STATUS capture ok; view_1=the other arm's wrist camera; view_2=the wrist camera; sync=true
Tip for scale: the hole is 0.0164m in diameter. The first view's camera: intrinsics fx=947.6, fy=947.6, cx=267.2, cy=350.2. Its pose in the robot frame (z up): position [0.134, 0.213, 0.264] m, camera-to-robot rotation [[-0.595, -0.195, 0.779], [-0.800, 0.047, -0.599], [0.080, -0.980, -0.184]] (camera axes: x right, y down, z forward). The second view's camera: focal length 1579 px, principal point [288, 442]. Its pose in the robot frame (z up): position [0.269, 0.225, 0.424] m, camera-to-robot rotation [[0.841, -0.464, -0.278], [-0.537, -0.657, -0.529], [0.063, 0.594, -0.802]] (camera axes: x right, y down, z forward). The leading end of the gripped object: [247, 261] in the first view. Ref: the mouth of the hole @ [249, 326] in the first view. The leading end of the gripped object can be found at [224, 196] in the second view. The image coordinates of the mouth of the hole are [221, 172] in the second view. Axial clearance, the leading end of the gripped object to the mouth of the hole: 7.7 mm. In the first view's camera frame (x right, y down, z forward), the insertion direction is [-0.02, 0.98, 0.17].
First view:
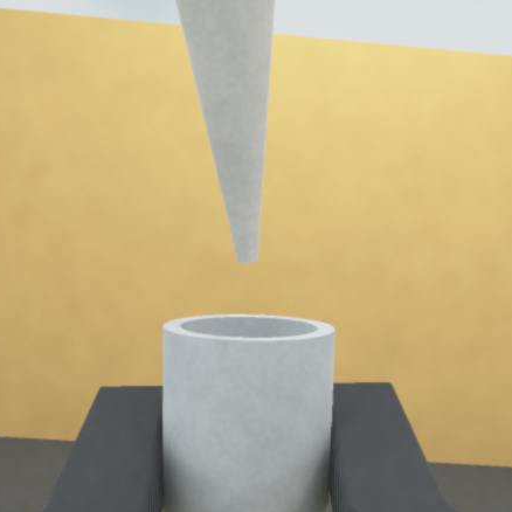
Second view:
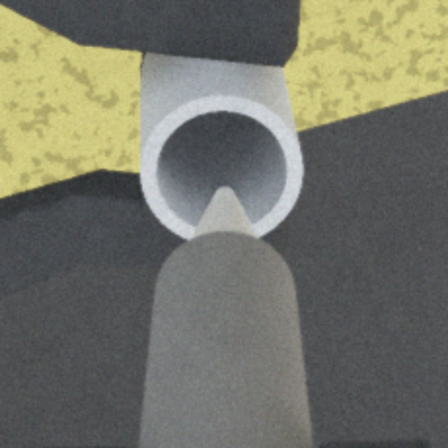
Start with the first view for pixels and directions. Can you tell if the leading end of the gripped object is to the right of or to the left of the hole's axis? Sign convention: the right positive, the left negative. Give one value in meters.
-0.0003
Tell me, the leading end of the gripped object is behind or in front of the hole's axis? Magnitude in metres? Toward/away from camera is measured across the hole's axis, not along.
0.0000 m
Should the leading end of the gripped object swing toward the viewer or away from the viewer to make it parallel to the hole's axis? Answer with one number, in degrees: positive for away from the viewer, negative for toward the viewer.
-2.6
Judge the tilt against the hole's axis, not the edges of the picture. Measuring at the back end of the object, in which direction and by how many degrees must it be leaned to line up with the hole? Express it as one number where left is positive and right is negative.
-5.8°
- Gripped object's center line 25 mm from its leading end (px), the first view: [229, 38]
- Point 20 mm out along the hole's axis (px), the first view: [252, 154]
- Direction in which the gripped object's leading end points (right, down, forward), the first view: [0.08, 0.97, 0.22]
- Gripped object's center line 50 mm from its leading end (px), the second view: [225, 367]
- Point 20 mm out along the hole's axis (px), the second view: [229, 243]
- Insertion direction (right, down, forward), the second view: [-0.08, -0.55, 0.83]
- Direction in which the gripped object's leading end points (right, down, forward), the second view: [-0.04, -0.46, 0.89]
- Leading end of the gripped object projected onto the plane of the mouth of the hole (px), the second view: [222, 170]
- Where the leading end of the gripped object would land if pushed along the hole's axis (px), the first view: [246, 326]
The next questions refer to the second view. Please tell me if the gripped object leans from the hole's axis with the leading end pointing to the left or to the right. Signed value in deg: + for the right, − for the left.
1.8
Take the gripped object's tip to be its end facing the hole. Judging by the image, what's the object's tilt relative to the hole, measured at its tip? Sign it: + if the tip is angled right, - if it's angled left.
1.8°
